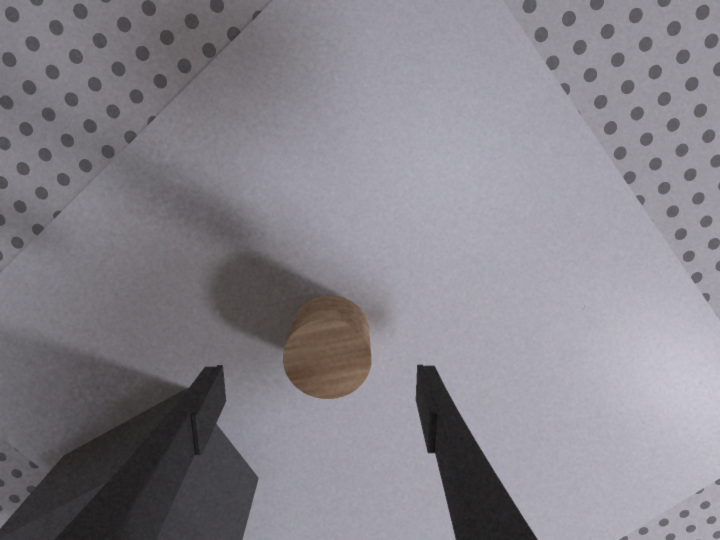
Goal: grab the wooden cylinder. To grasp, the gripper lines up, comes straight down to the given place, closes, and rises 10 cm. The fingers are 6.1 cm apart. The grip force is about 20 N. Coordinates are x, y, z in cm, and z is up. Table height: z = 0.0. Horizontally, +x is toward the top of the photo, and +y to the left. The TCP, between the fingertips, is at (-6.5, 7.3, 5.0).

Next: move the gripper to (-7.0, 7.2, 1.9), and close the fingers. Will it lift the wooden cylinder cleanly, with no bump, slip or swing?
Yes.
